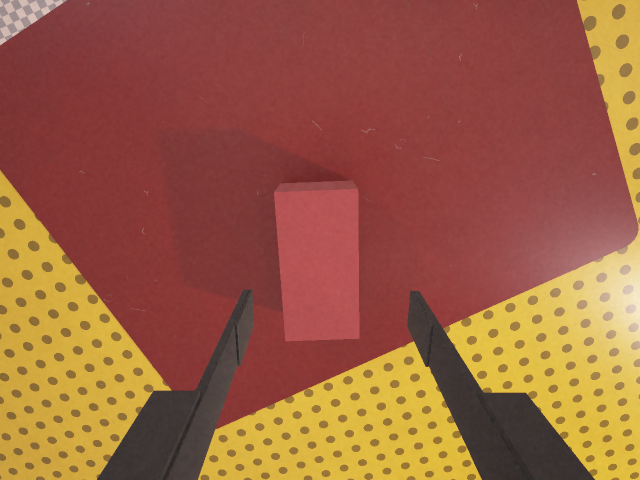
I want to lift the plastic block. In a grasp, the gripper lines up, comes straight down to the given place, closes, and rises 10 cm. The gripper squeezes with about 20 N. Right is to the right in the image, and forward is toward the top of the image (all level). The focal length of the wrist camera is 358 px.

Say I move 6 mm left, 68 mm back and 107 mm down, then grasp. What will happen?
It's held firmly, and lifts cleanly.
